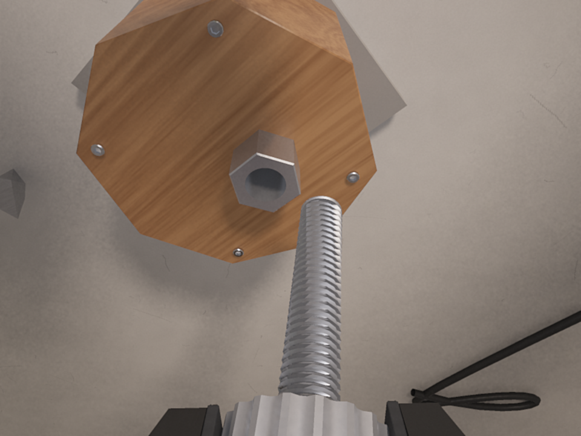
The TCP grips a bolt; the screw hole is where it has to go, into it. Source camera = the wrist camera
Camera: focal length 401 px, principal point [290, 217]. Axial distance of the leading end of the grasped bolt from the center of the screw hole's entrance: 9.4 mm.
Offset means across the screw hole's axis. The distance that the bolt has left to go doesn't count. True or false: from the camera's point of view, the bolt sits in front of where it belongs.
False
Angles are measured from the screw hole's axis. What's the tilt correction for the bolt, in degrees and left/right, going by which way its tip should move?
6.3° left
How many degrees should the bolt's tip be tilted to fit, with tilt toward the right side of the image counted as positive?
-6.3°
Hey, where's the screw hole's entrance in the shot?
[265, 185]
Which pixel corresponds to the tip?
[321, 210]
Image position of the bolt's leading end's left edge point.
[301, 209]
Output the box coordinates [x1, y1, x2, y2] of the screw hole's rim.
[245, 168, 286, 201]
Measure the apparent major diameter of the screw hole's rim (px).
41 px
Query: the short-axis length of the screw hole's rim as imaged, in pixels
33 px
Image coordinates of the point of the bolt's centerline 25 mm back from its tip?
[316, 278]
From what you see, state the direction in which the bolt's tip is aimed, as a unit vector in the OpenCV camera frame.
[0.10, -0.66, 0.75]
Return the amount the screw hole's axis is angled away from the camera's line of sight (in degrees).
36.5°
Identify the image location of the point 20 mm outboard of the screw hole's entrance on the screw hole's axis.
[262, 230]
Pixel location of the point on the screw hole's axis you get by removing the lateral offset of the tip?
[264, 205]
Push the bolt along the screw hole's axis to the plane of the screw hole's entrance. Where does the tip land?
[319, 190]
